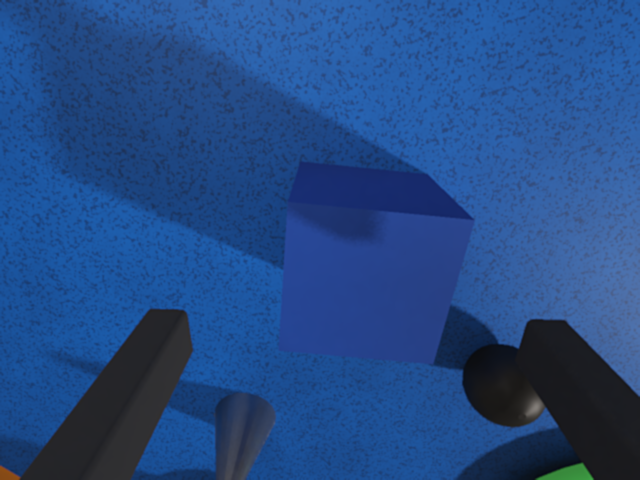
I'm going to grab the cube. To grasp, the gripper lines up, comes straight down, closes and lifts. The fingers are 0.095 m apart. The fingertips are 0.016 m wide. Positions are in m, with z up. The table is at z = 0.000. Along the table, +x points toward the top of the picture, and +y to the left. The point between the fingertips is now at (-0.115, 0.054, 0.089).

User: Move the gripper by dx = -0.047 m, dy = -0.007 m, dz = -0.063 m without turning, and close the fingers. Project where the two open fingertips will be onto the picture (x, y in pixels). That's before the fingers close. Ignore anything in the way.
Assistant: (260, 325) and (450, 330)

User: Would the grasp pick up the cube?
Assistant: No

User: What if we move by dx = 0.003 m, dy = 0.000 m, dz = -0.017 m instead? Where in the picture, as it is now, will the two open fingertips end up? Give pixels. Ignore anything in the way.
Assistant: (207, 288) and (495, 296)

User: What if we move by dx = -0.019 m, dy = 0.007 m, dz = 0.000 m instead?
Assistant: (179, 378) and (482, 387)

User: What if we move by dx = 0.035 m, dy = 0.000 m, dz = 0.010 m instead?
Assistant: (154, 234) and (574, 245)

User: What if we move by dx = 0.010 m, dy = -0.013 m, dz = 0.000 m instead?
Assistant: (231, 300) and (571, 309)

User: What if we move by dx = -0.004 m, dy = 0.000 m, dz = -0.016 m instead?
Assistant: (210, 308) and (492, 315)

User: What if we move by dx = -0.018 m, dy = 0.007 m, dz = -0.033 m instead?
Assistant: (209, 312) and (449, 319)

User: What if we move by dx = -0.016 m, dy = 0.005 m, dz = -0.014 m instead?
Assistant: (197, 342) and (473, 350)
